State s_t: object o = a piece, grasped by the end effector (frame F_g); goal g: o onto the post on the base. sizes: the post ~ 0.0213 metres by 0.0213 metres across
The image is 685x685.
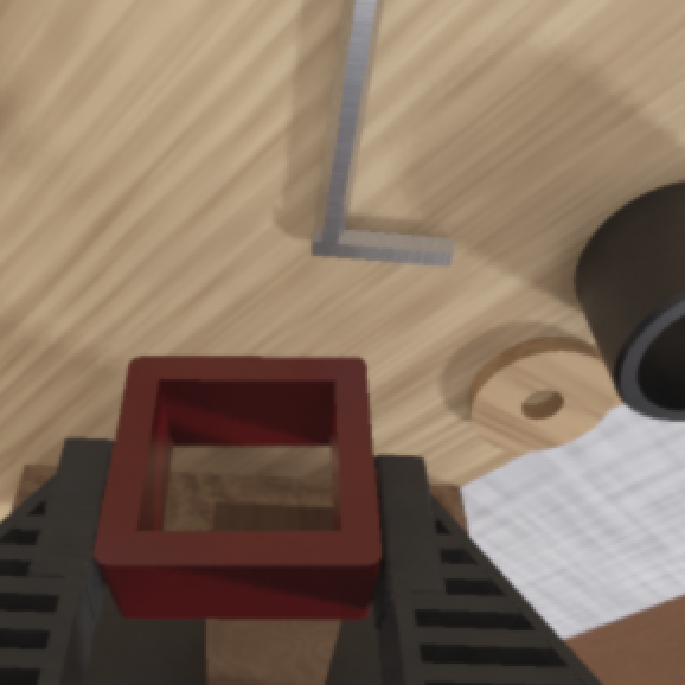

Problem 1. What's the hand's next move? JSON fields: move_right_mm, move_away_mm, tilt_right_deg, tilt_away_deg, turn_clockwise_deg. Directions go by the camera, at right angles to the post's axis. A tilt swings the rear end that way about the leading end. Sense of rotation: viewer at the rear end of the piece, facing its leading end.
{"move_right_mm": 4.9, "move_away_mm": -4.4, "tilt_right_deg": 4, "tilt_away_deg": 5, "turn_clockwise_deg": 0}
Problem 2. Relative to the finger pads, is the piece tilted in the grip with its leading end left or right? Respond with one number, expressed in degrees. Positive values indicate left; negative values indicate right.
-5
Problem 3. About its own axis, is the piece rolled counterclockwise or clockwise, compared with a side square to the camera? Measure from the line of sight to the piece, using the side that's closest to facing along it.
clockwise
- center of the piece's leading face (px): [248, 513]
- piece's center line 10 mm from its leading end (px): [245, 477]
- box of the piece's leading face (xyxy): [117, 423, 371, 620]
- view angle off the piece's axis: 33°
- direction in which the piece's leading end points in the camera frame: [0.00, 0.58, 0.81]
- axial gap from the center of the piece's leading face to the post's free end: 5.3 mm
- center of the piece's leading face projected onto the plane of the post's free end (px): [247, 532]
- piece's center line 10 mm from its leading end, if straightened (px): [251, 473]
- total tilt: 6°
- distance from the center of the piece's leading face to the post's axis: 6.6 mm
